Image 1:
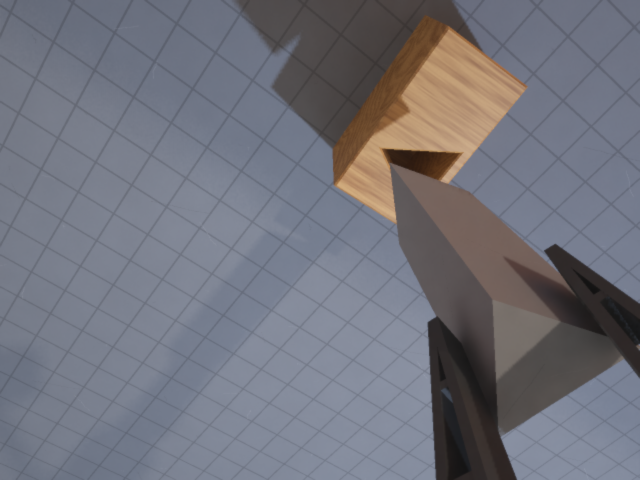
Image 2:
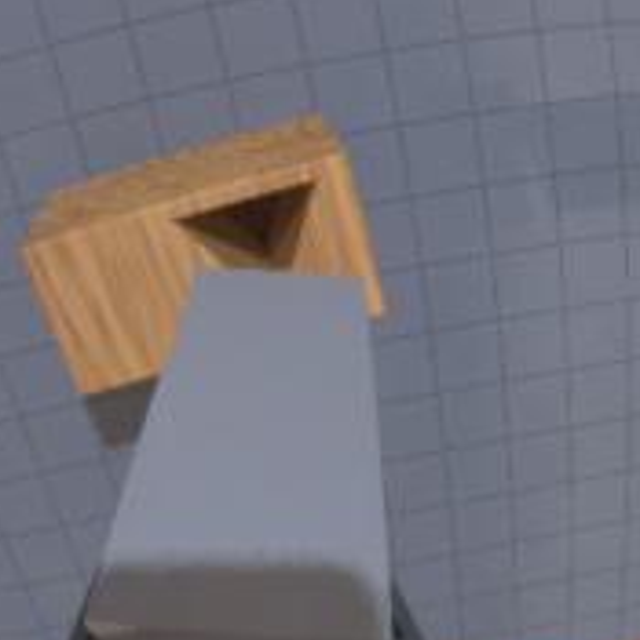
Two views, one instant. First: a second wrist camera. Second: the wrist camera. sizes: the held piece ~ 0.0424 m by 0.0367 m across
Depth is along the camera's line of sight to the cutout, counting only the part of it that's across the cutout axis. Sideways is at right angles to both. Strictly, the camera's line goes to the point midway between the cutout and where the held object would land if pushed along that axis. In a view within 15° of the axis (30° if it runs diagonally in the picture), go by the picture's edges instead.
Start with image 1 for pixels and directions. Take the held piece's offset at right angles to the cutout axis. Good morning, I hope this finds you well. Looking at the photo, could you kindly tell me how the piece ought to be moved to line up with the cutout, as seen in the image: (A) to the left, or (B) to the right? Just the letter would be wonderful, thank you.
B

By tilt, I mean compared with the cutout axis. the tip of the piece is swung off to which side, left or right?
left

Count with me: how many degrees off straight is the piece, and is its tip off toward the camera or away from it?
3.1 degrees, away from the camera.

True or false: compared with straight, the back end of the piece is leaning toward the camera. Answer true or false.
true

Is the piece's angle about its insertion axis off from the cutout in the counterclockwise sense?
No.

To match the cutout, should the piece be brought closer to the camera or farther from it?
Farther

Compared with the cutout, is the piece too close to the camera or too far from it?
Too close

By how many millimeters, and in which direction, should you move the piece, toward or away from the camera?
5 mm away from the camera
